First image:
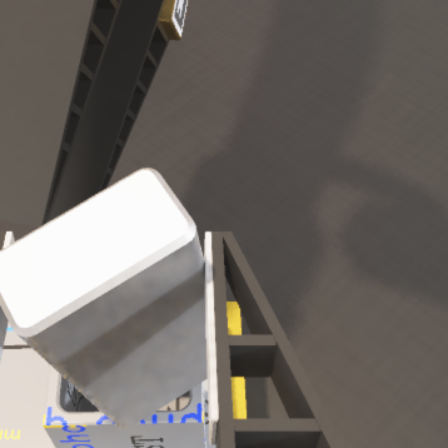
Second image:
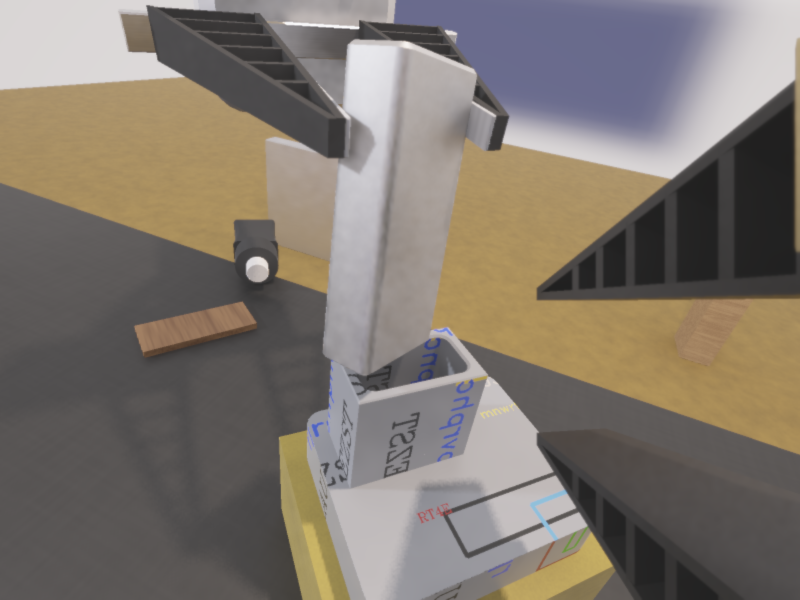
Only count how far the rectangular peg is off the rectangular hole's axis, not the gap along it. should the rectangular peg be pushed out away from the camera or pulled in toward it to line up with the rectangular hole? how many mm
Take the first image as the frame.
pushed out away from the camera, 3 mm
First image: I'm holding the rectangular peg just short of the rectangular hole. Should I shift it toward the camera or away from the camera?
I should shift it away from the camera.
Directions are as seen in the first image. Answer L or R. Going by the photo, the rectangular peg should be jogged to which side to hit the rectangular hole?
L
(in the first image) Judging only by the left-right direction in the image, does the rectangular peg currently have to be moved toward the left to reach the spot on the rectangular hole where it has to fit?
Yes
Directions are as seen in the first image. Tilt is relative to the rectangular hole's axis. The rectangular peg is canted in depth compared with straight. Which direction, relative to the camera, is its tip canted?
Away from the camera
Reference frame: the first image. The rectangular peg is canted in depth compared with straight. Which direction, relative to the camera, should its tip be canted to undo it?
Toward the camera
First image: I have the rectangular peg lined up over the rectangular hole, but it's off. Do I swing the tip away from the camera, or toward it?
Toward the camera.
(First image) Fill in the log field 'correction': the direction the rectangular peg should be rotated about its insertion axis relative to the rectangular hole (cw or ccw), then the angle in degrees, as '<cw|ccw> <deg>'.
cw 30
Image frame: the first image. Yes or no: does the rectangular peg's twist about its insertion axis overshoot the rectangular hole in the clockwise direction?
No
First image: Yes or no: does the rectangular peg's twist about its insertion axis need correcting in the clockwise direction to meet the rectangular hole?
Yes
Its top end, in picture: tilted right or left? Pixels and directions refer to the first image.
left
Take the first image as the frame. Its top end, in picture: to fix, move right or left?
right
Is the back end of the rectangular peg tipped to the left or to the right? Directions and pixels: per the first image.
left
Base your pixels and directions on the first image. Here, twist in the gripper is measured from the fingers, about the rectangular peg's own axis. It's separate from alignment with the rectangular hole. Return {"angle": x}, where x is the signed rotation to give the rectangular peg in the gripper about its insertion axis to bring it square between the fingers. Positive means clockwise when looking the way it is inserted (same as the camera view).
{"angle": 31}
